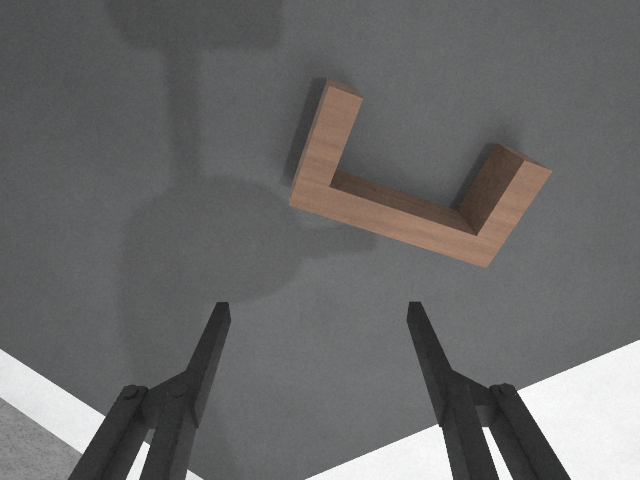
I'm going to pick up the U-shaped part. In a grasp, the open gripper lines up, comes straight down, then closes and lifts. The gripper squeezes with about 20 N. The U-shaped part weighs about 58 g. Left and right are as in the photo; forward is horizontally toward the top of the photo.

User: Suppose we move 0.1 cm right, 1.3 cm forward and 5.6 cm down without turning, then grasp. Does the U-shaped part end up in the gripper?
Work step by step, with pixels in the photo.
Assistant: Open fingertips: (250, 226) and (390, 226)
Their height above the table: 2.1 cm
Way in: a finger hits the U-shaped part at (396, 226).
Answer: No.

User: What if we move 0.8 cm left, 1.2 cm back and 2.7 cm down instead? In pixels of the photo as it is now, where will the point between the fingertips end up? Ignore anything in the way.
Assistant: (302, 295)

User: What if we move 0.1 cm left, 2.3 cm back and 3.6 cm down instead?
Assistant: (316, 301)

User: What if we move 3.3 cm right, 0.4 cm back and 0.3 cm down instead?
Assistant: (393, 313)

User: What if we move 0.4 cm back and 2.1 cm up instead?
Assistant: (318, 355)

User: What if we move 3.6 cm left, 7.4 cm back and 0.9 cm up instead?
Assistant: (247, 438)

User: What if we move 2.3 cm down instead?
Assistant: (318, 280)

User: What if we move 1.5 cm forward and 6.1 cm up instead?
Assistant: (319, 415)

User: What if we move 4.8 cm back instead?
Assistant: (319, 388)
